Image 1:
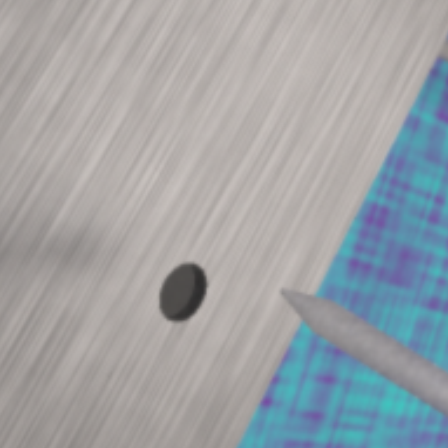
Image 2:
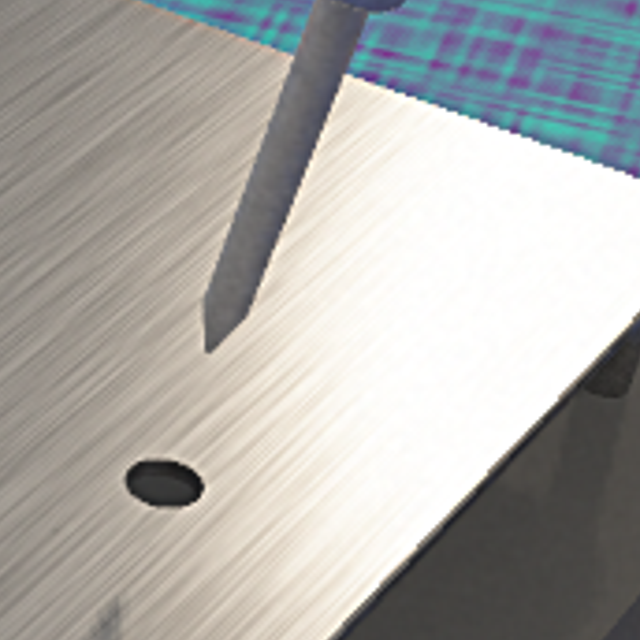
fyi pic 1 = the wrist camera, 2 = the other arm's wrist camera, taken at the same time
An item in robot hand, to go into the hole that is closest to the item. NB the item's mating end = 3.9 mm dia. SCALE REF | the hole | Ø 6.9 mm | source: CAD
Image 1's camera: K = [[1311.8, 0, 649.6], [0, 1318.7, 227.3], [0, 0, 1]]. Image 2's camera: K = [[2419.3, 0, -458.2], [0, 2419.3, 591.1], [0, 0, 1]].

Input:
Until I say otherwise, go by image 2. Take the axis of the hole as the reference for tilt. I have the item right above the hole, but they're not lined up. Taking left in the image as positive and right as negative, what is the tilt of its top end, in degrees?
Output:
-7°

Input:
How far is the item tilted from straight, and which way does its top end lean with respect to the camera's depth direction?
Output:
14 degrees, top end toward the camera

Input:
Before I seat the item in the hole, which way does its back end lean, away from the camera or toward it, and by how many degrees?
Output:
Toward the camera, by 14 degrees.

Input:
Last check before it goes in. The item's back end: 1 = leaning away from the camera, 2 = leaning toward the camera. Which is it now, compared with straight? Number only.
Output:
2

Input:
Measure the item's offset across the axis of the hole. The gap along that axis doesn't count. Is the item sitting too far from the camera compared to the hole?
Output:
Yes

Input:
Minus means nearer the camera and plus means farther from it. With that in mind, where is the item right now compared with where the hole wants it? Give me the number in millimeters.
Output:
+3 mm

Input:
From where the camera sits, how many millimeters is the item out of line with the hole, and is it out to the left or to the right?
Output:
2 mm, to the right

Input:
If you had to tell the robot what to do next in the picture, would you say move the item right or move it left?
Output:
I'd say move it left.

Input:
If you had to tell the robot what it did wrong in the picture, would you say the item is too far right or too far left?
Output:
I'd say it's too far right.
